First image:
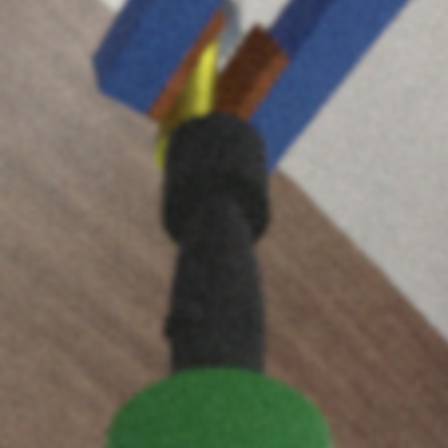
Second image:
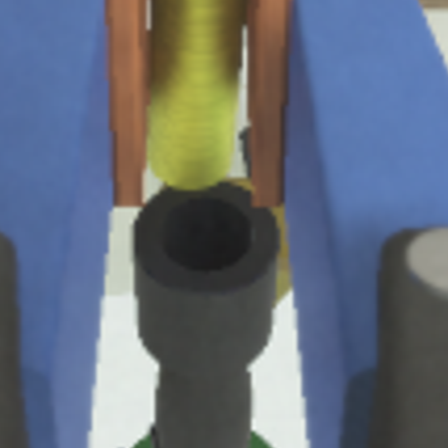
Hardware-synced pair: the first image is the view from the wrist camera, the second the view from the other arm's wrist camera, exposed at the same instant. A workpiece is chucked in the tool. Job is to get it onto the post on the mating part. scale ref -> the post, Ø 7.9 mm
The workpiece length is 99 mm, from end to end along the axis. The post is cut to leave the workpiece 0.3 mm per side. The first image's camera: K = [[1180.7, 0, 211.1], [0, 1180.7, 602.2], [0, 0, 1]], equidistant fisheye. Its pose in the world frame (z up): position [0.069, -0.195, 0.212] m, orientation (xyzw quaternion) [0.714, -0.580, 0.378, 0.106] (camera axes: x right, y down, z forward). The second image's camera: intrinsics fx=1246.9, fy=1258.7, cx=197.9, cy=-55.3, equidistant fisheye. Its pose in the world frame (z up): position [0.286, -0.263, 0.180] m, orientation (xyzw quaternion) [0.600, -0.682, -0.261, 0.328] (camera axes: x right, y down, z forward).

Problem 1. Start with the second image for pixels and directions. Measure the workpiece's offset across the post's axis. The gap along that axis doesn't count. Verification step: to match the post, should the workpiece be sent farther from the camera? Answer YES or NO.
YES
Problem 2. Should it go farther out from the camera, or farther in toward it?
Farther out from the camera, 5.3 mm.
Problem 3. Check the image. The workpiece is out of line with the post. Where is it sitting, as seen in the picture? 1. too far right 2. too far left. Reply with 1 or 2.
1
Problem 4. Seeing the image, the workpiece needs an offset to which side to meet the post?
The left
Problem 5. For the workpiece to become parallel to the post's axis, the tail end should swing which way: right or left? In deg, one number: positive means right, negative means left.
-3
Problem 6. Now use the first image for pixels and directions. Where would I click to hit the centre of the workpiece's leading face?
(215, 153)
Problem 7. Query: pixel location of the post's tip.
(183, 158)
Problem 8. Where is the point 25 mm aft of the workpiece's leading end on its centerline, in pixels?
(216, 269)
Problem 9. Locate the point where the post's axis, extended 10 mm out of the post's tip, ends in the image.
(179, 197)
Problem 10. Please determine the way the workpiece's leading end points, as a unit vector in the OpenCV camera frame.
[0.00, -0.81, 0.58]
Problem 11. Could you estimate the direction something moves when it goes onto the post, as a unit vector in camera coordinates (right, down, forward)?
[0.03, -0.80, 0.61]
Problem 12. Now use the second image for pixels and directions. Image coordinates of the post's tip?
(189, 156)
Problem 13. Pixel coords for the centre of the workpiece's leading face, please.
(205, 233)
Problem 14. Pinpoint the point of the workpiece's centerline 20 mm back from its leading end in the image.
(204, 351)
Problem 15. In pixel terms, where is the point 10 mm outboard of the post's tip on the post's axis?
(185, 224)
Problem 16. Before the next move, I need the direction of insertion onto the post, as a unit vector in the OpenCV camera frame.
[0.05, -0.78, -0.63]
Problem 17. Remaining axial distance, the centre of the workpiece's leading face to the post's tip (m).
0.0045 m
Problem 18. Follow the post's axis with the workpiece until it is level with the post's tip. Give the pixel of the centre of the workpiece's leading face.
(208, 202)
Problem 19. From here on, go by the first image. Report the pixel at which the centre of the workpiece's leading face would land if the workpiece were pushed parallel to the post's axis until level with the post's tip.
(216, 137)
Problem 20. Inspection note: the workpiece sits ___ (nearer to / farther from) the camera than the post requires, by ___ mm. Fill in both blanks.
Nearer to, 3.8 mm
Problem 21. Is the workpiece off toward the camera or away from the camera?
toward the camera
